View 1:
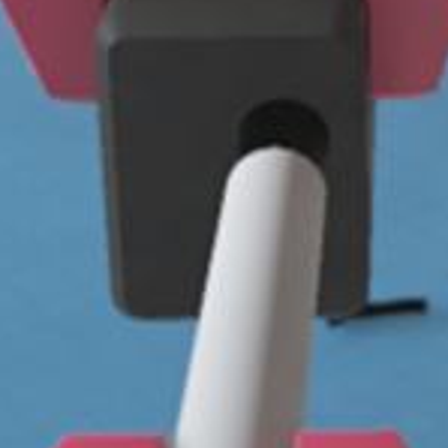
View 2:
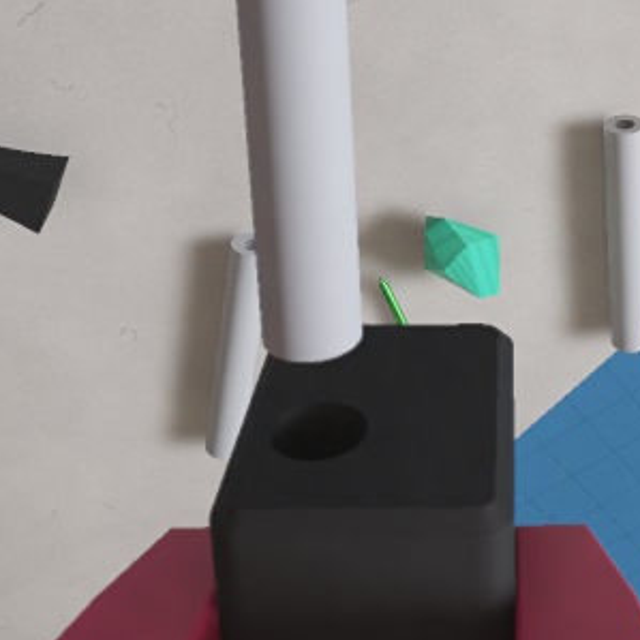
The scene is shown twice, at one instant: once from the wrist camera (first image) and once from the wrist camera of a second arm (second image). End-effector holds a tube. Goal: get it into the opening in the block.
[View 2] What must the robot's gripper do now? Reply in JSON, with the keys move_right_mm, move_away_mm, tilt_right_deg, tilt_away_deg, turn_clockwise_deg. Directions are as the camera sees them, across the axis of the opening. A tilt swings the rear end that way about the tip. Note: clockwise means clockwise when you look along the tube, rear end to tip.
{"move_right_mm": 0.0, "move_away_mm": 0.0, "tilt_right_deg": 0, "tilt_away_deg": 0, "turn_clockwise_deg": 0}
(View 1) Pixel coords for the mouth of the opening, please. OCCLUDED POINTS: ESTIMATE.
(283, 141)
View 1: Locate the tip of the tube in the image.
(276, 193)
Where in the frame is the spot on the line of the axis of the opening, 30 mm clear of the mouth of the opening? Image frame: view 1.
(259, 311)
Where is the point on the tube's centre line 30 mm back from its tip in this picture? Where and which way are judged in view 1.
(248, 387)
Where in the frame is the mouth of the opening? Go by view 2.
(318, 430)
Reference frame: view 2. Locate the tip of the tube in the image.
(312, 335)
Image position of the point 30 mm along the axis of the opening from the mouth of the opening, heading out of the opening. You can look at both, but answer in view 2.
(300, 141)
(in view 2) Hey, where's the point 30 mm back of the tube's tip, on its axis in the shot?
(293, 29)
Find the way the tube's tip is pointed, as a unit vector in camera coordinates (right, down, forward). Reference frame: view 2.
[0.00, 0.95, 0.31]
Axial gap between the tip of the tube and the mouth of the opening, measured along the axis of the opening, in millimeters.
10 mm
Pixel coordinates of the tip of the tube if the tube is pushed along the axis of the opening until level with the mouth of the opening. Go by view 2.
(318, 430)
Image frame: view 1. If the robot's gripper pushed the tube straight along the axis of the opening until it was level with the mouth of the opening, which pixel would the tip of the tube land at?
(284, 141)
